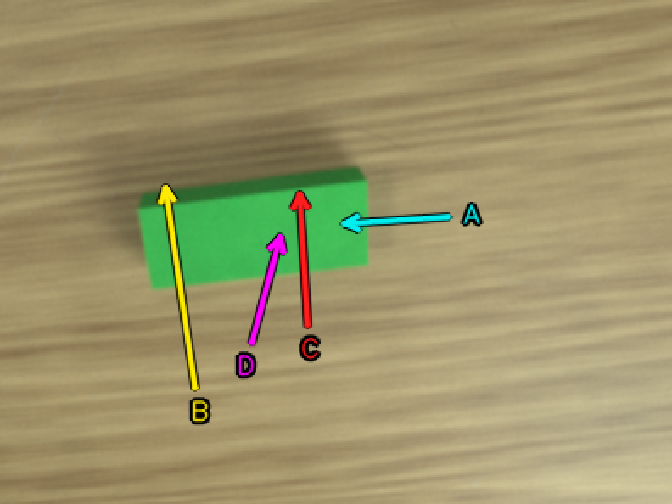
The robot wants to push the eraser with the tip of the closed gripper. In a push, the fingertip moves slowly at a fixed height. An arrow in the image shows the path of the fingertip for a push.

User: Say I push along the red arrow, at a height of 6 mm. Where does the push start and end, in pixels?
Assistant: From [307, 325] to [299, 194]

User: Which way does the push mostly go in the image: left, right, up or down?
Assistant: up

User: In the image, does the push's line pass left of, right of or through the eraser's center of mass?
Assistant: Right of it

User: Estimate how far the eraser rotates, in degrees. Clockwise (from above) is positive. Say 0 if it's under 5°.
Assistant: -39
